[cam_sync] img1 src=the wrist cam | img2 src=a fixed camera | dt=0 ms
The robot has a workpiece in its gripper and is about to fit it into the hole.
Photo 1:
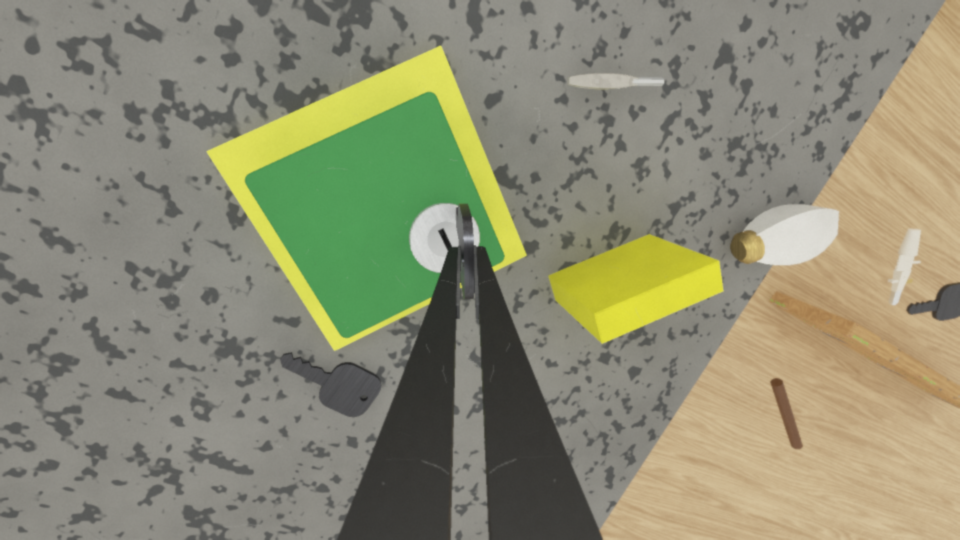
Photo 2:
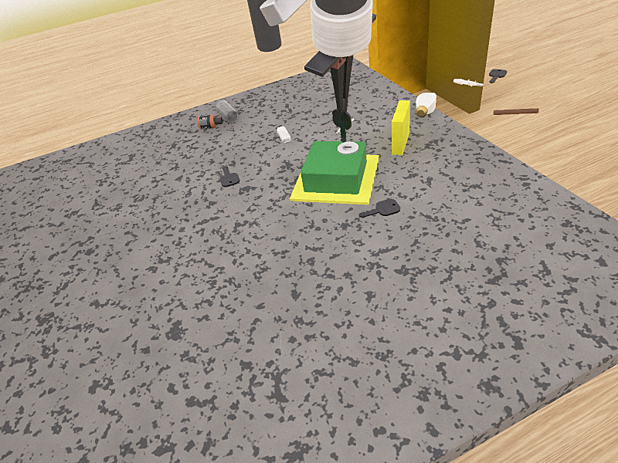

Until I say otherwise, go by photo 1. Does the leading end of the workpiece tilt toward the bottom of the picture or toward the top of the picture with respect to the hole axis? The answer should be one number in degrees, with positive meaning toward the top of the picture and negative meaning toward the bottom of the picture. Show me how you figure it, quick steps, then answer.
Leading end at (457, 215)
50 mm back along its center line: (468, 264)
If it were straight, that would be at (488, 245)
The difference has a component of 18.0 px toward the bottom of the picture
At about 3.28 px/mm, that's 18.0 / 3.28 = 5.5 mm
Its rear end leans asin(5.5 / 50) = 6° that way, so its leading end points toward the top of the picture
=> 6
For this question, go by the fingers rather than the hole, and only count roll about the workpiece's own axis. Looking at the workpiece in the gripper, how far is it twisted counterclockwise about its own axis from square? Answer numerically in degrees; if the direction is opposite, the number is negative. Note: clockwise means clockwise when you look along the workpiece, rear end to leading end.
0
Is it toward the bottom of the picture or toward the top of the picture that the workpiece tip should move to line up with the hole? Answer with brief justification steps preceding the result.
Leading end at (457, 215), hole at (445, 239)
Gap along the axis ≈ 2.9 mm
Pushed straight in, it lands at (456, 213)
Its miss has a component of 25.1 px toward the top of the picture
Scale that way ≈ 2.42 px/mm
Offset = 25.1 / 2.42 = 10.4 mm
=> down
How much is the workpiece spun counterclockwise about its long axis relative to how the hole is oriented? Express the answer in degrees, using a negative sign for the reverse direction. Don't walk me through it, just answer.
-22
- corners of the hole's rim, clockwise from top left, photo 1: (437, 230), (443, 227), (453, 248), (447, 251)
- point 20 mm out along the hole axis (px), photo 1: (453, 252)
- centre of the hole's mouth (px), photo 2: (347, 147)
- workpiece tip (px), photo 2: (343, 142)
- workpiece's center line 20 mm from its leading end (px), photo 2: (342, 130)
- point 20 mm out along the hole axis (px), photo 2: (346, 134)
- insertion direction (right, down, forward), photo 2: [0.13, 0.73, 0.67]
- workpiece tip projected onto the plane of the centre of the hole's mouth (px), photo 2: (343, 143)
